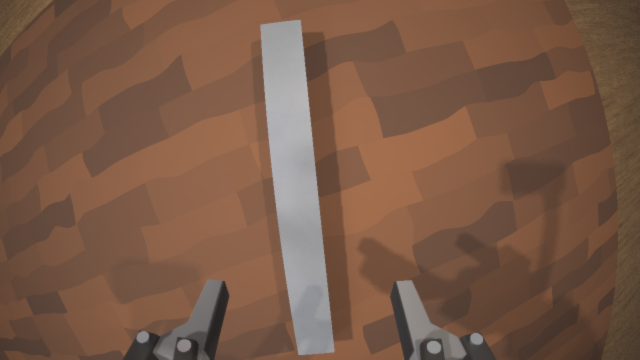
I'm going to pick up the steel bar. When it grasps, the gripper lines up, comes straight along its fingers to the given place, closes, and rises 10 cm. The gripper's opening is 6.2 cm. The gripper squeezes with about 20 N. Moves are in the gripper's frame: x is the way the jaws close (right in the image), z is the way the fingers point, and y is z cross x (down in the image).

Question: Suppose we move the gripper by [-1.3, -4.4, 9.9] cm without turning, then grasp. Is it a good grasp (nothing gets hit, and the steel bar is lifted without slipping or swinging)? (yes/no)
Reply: no
